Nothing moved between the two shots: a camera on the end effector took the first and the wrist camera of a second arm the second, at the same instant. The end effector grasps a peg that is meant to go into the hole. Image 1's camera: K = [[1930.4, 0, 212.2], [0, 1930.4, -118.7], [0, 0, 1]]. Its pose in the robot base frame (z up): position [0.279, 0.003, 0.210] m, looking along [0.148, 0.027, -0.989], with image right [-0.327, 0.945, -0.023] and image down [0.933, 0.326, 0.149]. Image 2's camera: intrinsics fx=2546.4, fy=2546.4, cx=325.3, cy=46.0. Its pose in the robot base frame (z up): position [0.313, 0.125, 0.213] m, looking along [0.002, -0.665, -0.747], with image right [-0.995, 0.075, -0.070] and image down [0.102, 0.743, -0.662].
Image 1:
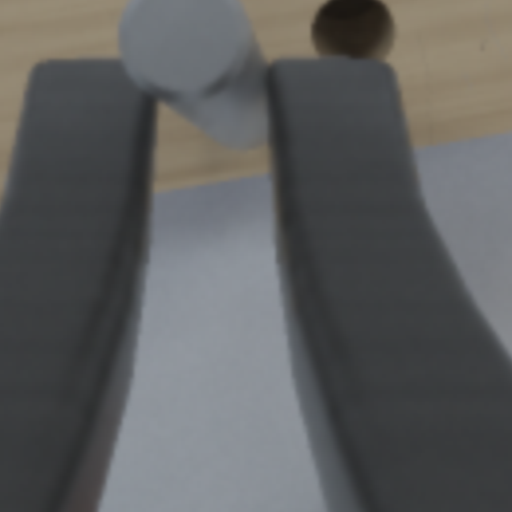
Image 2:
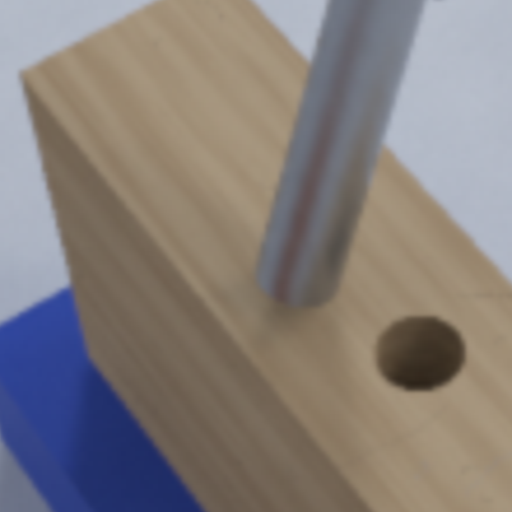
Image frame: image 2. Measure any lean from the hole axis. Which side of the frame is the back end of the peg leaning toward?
Right
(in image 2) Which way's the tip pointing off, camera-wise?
Toward the camera.
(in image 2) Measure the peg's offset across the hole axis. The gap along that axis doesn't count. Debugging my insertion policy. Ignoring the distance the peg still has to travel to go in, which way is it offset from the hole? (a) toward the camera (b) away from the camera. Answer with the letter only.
b
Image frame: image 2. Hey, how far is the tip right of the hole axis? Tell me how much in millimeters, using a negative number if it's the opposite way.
-8.3
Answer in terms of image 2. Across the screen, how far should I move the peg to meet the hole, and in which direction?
8.3 mm to the right
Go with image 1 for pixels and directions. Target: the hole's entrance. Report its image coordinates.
[353, 32]
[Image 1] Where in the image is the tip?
[243, 110]
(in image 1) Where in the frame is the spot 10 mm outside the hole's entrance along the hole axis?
[360, 63]
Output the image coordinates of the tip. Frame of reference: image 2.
[295, 281]
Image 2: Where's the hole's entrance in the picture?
[419, 353]
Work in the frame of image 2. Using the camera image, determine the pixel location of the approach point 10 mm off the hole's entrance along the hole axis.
[413, 269]
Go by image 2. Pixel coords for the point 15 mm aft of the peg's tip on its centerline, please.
[340, 128]
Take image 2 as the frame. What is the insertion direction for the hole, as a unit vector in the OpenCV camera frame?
[0.07, 0.66, 0.75]
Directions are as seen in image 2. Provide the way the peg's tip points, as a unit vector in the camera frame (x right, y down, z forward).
[-0.21, 0.76, 0.61]
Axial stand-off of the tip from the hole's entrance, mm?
1.6 mm
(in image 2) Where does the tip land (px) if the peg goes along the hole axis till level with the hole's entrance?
[297, 295]
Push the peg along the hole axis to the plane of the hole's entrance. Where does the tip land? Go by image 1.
[243, 104]
